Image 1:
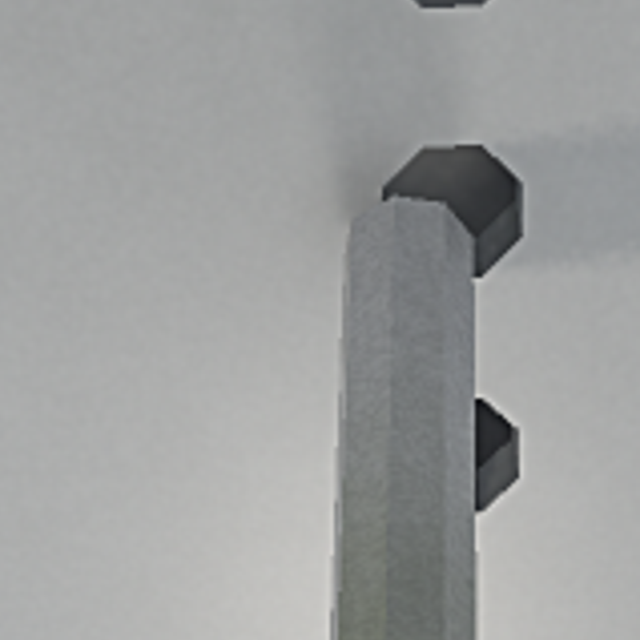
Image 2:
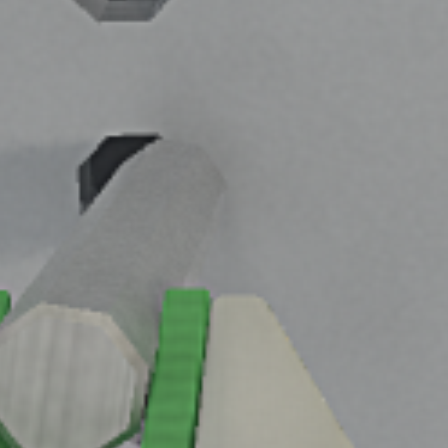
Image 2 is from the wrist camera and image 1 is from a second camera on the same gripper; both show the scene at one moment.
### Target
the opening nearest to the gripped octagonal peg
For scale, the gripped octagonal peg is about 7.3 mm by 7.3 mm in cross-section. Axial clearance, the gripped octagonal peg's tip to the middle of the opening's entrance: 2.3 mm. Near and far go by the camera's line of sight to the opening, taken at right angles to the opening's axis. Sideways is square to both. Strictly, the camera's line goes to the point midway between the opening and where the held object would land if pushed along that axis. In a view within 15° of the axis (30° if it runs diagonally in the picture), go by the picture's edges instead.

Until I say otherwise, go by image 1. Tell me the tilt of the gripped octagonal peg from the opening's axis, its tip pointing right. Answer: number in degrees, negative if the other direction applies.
4
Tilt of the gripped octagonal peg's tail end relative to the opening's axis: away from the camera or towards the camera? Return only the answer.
away
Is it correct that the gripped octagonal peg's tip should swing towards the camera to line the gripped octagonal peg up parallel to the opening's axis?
no
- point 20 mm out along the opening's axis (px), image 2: (97, 306)
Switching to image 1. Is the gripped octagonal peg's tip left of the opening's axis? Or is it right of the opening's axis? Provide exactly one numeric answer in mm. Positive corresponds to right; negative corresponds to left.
-2.8
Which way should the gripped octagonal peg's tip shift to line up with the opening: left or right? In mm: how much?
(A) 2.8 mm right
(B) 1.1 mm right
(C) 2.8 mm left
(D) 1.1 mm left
A
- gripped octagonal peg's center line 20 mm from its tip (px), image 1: (405, 480)
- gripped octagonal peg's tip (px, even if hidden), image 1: (408, 243)
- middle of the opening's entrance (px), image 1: (453, 213)
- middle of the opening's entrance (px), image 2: (137, 190)
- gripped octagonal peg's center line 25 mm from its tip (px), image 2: (139, 251)
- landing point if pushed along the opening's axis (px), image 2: (175, 180)
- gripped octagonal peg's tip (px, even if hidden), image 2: (172, 192)
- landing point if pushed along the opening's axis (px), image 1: (407, 226)
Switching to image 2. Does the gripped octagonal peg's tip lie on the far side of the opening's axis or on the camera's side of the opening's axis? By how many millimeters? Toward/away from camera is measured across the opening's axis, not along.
1.7 mm to the camera's side
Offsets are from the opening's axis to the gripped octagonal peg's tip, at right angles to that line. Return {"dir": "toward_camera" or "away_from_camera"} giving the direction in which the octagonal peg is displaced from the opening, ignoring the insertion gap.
{"dir": "toward_camera"}
